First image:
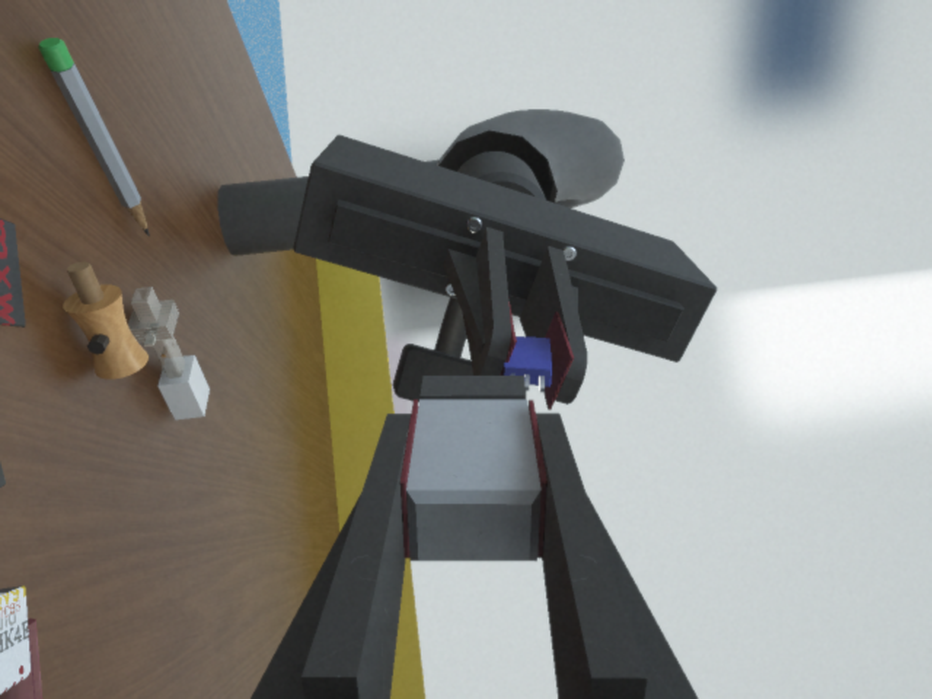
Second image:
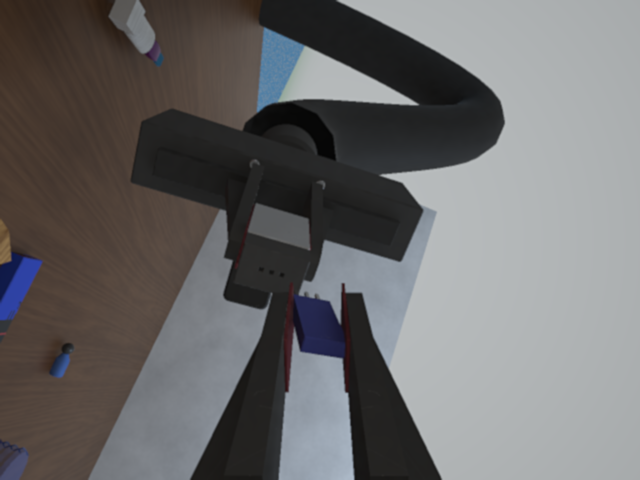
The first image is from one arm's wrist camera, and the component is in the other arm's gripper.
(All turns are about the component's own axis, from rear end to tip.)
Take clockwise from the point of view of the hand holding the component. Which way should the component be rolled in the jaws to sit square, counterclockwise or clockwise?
counterclockwise
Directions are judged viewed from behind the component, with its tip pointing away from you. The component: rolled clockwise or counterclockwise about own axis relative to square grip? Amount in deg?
15 deg clockwise
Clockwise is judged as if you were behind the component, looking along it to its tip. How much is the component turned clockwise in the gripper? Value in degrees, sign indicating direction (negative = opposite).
15
